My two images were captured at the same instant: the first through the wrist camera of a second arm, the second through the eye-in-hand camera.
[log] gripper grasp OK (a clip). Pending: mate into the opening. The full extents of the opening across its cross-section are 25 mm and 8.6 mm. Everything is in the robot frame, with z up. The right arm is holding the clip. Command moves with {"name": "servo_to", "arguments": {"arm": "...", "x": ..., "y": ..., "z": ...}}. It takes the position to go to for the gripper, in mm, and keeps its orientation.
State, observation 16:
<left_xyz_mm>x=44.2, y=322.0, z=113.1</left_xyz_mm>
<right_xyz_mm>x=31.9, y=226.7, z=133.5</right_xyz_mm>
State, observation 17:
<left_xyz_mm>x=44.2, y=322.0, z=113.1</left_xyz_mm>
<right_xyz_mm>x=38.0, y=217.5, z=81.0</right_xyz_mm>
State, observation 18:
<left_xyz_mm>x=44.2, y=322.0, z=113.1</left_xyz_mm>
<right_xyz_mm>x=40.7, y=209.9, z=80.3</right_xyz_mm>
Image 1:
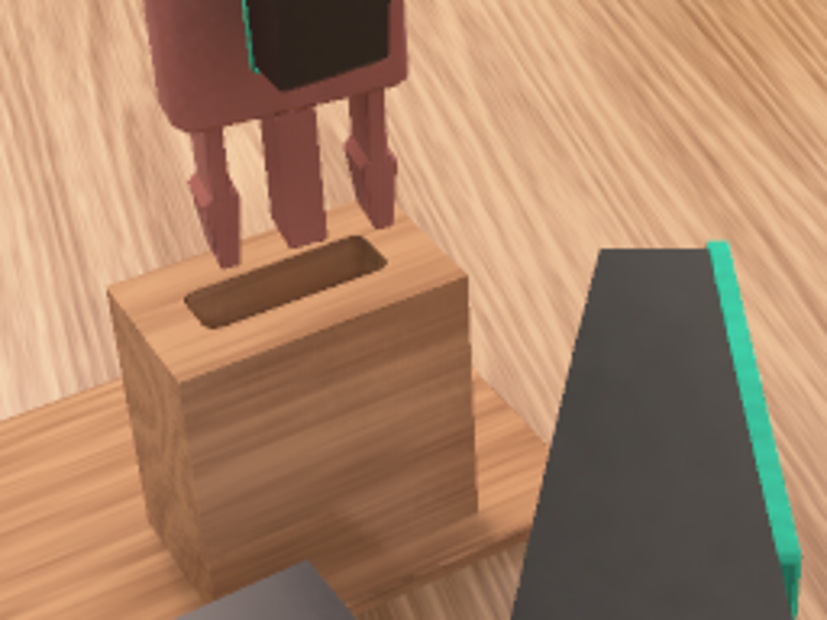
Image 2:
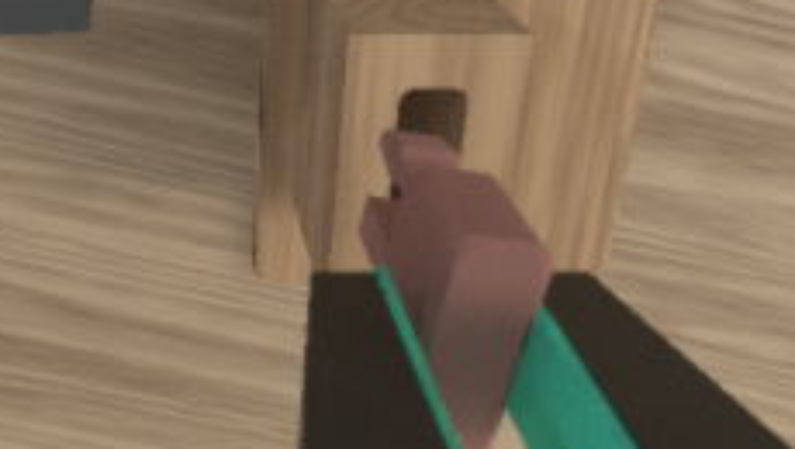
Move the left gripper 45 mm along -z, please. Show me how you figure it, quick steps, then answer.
Now at x=44.2, y=322.0, z=113.1
Move by x=0.0, y=0.0, z=-45.0
x: 44.2 + 0.0 = 44.2
y: 322.0 + 0.0 = 322.0
z: 113.1 - 45.0 = 68.1
Answer: {"name": "servo_to", "arguments": {"arm": "left", "x": 44.2, "y": 322.0, "z": 68.1}}
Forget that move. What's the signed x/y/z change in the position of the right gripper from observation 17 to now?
x=2.7, y=-7.6, z=-0.7
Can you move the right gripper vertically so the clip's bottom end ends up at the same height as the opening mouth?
{"name": "servo_to", "arguments": {"arm": "right", "x": 40.7, "y": 209.9, "z": 69.1}}
